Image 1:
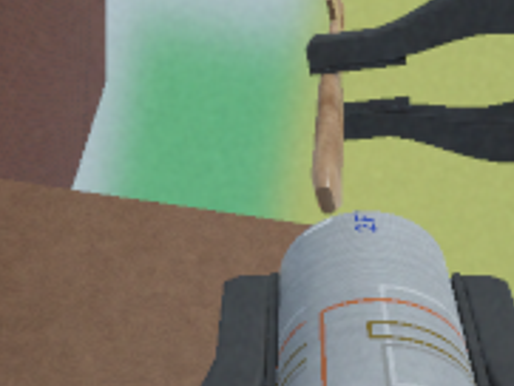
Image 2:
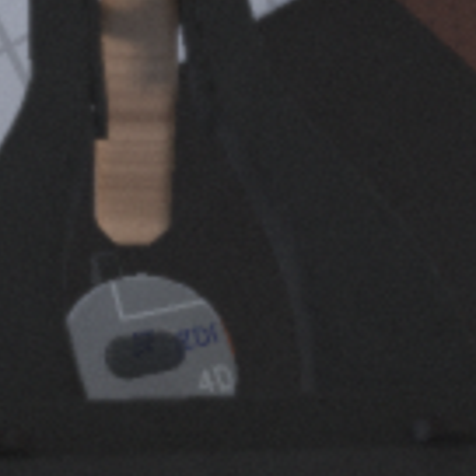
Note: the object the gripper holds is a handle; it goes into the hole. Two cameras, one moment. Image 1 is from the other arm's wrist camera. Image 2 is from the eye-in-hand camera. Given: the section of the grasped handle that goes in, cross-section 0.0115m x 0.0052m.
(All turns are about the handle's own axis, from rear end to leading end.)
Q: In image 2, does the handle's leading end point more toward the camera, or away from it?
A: Away
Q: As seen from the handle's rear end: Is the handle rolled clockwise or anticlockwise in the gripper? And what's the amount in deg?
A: Clockwise, 3 deg
